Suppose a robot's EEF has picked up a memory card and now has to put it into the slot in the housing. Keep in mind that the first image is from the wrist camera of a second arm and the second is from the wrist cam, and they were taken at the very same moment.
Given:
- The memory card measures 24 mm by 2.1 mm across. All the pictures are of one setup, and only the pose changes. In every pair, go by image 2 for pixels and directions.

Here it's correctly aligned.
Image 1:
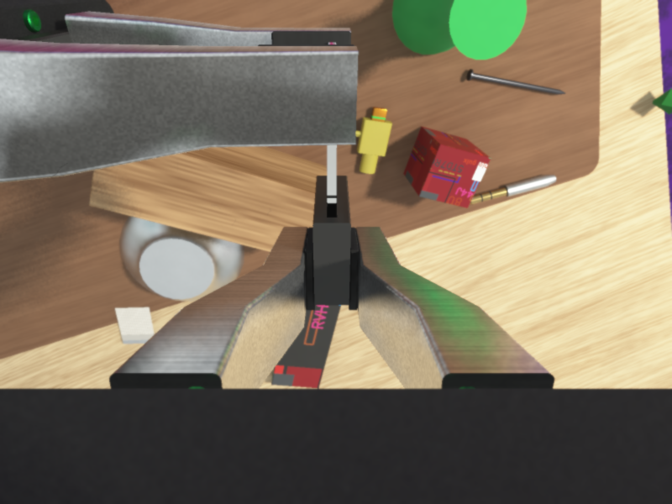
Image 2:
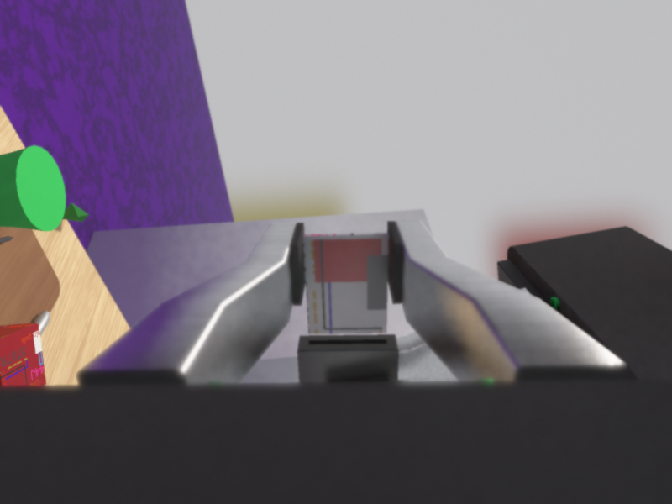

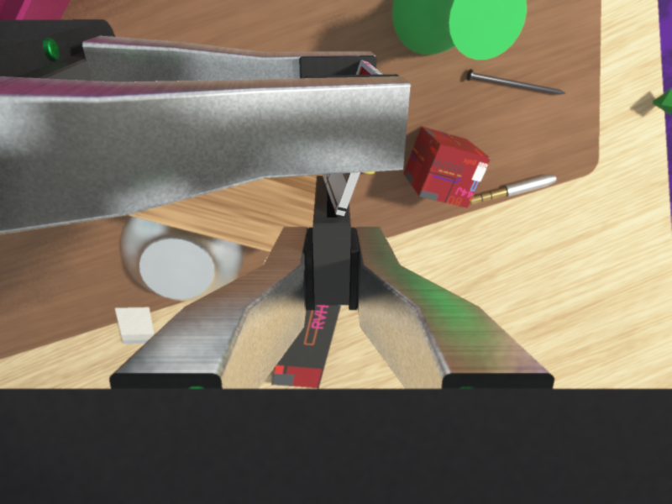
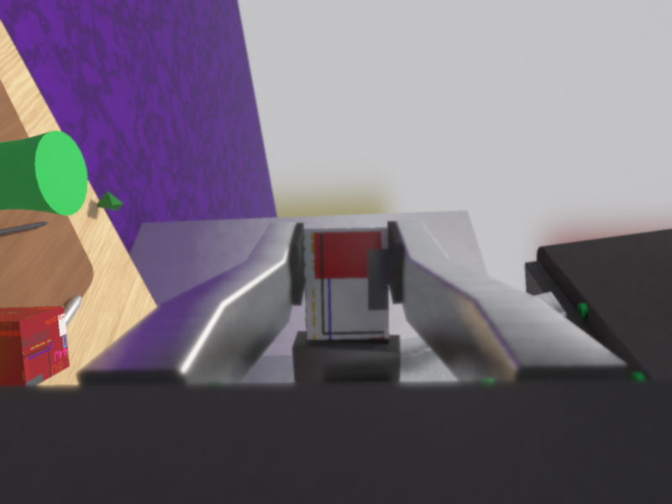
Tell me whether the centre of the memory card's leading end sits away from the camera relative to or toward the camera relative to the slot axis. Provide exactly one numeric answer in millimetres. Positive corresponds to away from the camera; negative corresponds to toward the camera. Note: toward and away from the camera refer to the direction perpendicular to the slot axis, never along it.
0.1
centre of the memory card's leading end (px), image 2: [347, 338]
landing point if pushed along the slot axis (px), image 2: [347, 340]
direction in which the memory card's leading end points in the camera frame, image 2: [0.02, 1.00, 0.07]

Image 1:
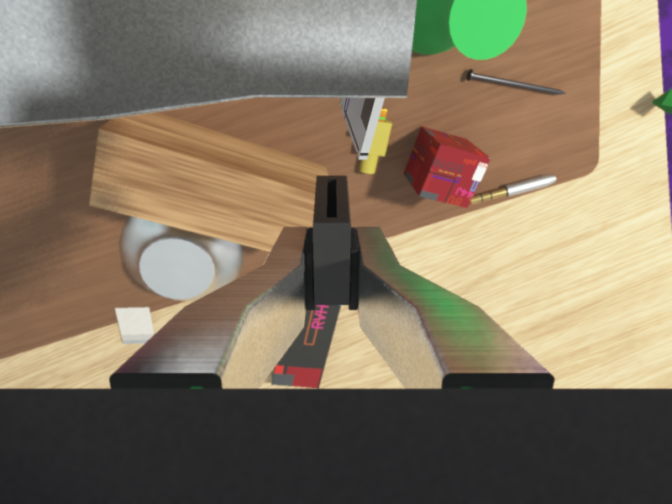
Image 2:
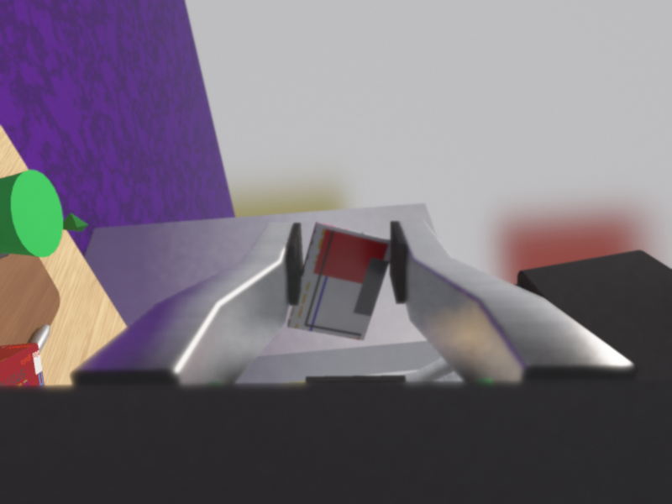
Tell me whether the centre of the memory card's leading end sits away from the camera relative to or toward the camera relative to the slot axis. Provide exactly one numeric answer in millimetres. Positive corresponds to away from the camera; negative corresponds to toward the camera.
5.5
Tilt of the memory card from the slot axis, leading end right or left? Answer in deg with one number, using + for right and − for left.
-18
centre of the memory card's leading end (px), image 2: [325, 332]
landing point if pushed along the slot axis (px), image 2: [327, 373]
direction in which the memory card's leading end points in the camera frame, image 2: [-0.28, 0.94, 0.22]
